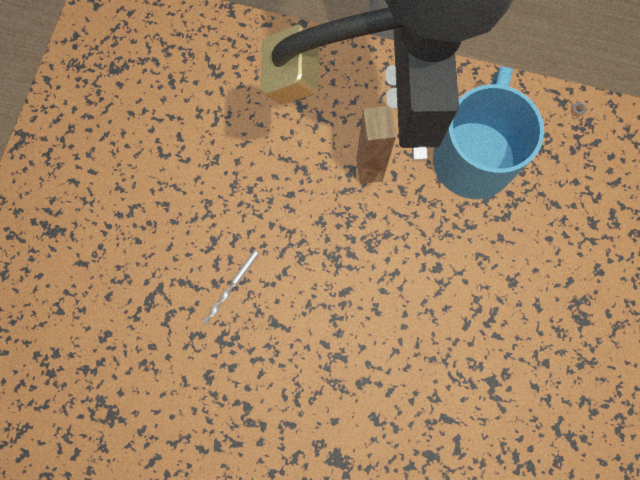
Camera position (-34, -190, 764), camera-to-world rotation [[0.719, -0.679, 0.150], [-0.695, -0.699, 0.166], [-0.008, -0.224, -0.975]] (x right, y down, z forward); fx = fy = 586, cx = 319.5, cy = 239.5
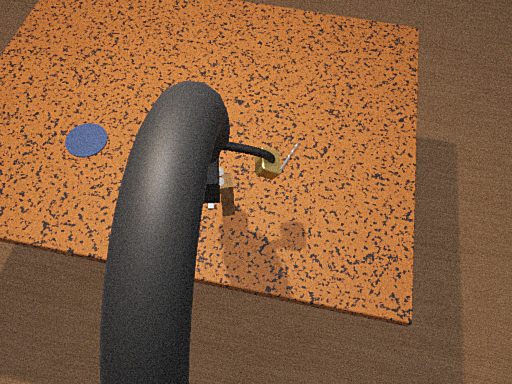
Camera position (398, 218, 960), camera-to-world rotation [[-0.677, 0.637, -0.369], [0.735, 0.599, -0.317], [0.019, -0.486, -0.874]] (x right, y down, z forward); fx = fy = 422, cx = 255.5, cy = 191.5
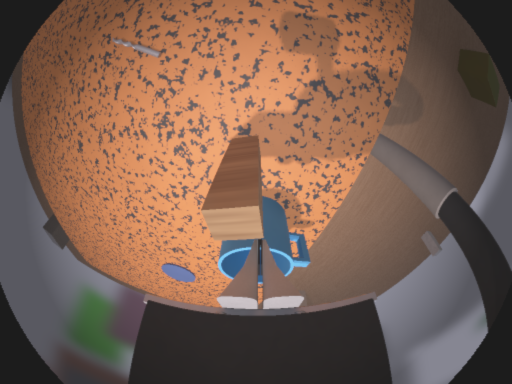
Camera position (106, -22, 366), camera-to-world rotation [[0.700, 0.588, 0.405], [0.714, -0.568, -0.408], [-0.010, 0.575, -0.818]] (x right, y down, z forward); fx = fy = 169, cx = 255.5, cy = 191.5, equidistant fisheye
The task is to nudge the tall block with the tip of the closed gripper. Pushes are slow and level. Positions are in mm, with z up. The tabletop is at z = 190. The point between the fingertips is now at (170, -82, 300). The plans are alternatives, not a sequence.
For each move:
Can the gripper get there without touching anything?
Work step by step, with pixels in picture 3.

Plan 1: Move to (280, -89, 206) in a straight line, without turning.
Path of the gripper's tip: (260, 245) to (309, 226)
Height above the table: 110 mm to 16 mm
After 81 mm, a finger hits the mug at (289, 257).
Answer: No.

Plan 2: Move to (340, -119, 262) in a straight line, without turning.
Path of the gripper's tip: (260, 245) to (318, 280)
Height above the table: 110 mm to 72 mm
Nothing is in the way.
Answer: Yes.

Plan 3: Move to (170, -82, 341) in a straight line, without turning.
Path of the gripper's tip: (260, 245) to (260, 307)
Height above the table: 110 mm to 151 mm
Nothing is in the way.
Answer: Yes.

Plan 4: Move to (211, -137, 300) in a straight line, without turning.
Path of the gripper's tip: (260, 245) to (246, 286)
Height above the table: 110 mm to 110 mm
Nothing is in the way.
Answer: Yes.
